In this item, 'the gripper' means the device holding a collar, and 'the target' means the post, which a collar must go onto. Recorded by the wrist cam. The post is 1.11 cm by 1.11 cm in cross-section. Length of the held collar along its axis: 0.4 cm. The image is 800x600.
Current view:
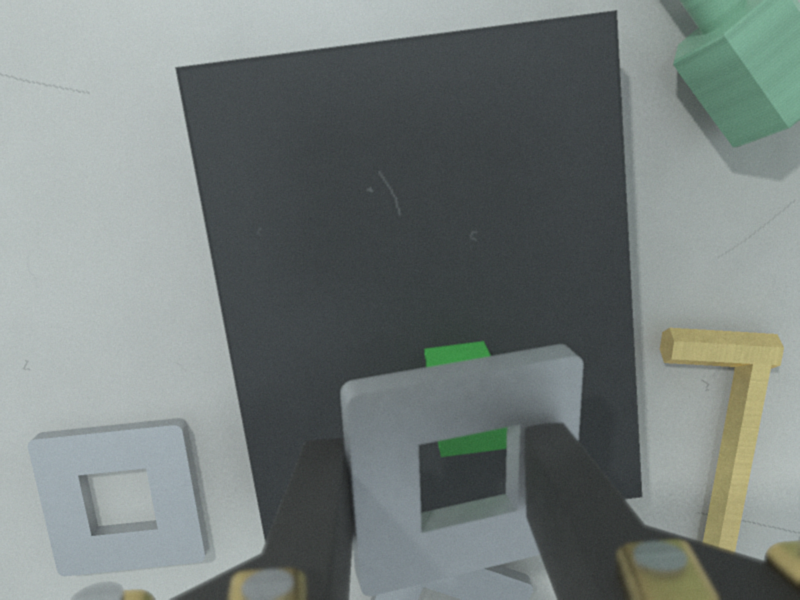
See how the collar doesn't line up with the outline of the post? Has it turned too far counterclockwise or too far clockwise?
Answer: clockwise

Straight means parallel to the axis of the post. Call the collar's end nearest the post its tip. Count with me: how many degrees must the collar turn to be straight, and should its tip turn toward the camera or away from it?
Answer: 12.0 degrees, away from the camera.

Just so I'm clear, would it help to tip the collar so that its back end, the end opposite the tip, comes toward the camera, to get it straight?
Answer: Yes

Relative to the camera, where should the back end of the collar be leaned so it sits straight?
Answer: Toward the camera

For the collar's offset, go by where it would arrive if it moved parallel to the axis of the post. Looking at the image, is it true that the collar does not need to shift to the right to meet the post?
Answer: No

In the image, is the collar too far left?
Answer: Yes

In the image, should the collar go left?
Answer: No

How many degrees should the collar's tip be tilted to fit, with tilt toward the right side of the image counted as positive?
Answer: 11.9°

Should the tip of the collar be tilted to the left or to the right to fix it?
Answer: The tip should be tilted to the right.

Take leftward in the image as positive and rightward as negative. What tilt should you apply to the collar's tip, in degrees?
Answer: -11.9°

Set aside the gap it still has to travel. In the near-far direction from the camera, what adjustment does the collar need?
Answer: Move it nearer the camera.

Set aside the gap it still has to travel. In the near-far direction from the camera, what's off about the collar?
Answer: It's too far from the camera.

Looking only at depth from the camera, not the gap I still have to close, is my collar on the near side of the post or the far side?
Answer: It's on the far side.
